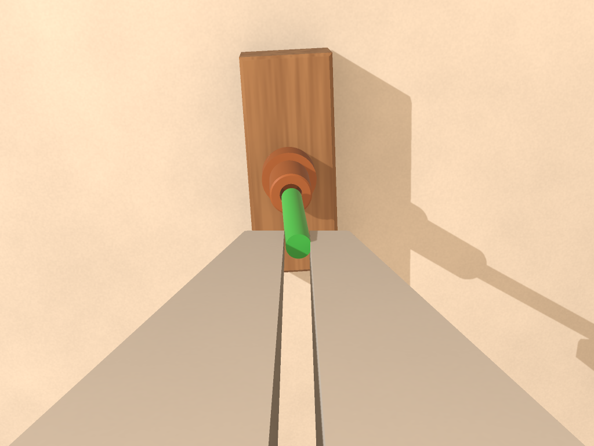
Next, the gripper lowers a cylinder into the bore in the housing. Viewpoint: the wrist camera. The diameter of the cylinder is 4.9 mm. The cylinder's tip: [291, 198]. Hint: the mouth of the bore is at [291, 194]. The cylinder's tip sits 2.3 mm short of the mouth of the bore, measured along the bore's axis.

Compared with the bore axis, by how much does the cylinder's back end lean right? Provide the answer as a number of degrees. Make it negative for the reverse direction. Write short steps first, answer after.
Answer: Leading end at [291, 198]
30 mm back along its center line: [297, 236]
If it were straight, that would be at [296, 243]
The difference has a component of 1.1 px right
At about 5.04 px/mm, that's 1.1 / 5.04 = 0.2 mm
Its back end leans asin(0.2 / 30) = 0° that way
Answer: 0
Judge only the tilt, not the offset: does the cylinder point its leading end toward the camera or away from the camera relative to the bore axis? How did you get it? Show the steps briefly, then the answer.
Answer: If it were straight, the cylinder would be seen about 17° from end-on
It's seen about 15° from end-on
Its back end leans 17 - 15 = 2° toward the camera, so its leading end points away from the camera
Answer: Away
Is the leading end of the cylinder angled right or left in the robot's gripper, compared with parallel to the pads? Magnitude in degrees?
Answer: Left, 3 degrees
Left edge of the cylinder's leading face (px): [281, 199]
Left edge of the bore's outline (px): [279, 196]
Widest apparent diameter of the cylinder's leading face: 20 px
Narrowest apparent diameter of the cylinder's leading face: 20 px
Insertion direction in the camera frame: [-0.04, -0.33, 0.94]
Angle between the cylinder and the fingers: 4 degrees
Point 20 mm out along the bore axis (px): [294, 222]
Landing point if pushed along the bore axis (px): [291, 195]
